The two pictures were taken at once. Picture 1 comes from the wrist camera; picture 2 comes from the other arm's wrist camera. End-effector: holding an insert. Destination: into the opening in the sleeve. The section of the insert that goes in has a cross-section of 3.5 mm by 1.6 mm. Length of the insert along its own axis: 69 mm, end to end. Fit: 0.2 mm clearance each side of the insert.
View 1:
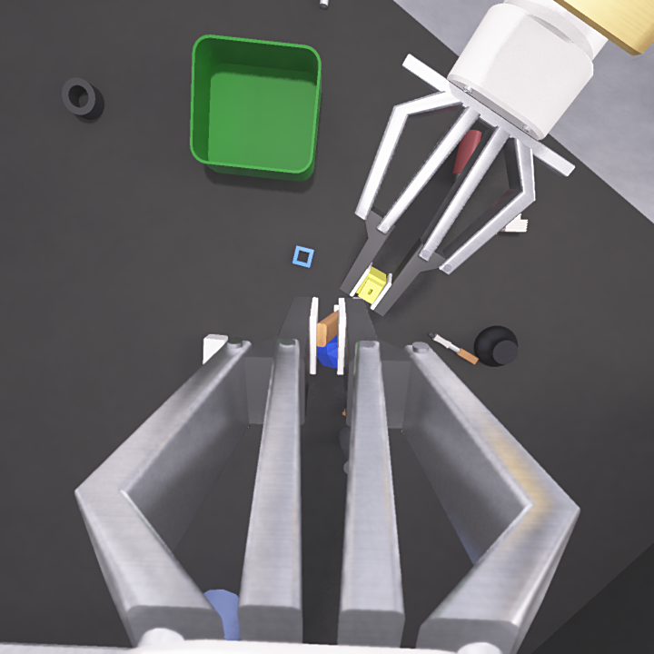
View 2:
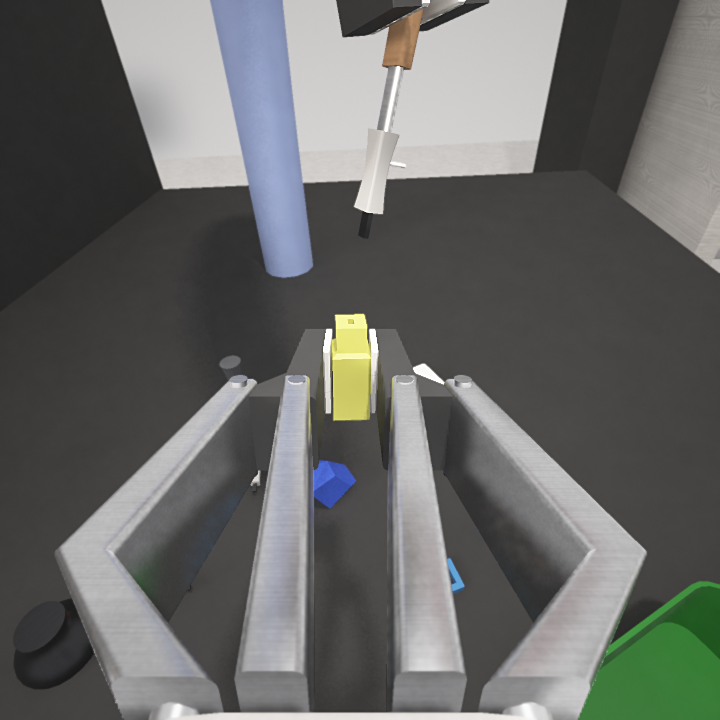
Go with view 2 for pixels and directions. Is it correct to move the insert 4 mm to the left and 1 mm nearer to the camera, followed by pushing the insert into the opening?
No. Tilt the insert's tail end 10 deg to the left, pivoting on its tip. Turn it 27 deg clockwise, as seen from its tail end. Then make that move, and push it straight in.
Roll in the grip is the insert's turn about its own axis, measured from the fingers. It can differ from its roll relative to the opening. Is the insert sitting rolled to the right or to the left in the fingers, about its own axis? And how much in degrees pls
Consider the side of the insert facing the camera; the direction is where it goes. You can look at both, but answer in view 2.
Hard to tell from this view: somewhere between 24 deg left and 16 deg right. A closer look or another angle would help.
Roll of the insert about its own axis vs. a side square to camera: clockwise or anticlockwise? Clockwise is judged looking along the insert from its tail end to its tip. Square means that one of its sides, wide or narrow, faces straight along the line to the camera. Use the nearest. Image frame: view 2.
Anticlockwise
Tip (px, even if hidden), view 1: (361, 302)
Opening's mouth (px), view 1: (370, 291)
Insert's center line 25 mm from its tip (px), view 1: (349, 311)
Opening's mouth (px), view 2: (350, 321)
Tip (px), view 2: (363, 237)
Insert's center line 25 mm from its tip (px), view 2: (381, 145)
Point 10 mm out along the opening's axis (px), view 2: (351, 292)
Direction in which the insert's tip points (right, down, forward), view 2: [-0.18, 0.87, 0.47]
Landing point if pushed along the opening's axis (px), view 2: (361, 320)
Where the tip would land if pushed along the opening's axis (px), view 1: (364, 290)
